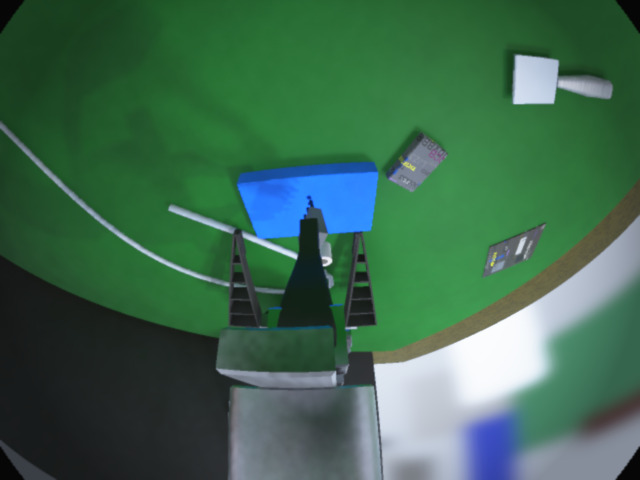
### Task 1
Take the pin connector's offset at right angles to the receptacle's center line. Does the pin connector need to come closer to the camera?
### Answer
No.
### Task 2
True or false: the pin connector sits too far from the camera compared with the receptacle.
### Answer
False
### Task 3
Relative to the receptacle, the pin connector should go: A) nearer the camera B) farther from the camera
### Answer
B
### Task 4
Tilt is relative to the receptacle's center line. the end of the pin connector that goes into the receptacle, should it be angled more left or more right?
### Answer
right
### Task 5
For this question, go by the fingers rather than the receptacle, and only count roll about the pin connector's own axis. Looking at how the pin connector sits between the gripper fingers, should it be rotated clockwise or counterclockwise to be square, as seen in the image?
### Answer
Counterclockwise
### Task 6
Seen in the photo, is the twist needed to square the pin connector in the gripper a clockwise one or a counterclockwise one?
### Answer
It's a counterclockwise twist.
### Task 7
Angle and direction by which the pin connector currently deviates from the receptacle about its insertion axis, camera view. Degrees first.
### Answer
25° clockwise
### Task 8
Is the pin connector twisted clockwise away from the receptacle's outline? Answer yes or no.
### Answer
Yes
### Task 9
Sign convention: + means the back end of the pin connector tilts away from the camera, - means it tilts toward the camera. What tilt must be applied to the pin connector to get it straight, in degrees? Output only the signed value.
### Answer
+7
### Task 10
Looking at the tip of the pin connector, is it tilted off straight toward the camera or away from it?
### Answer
Away
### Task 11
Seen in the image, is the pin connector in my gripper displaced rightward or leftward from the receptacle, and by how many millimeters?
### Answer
Leftward, 2.1 mm
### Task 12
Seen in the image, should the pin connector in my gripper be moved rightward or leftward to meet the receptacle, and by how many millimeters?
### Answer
Rightward, 2.1 mm
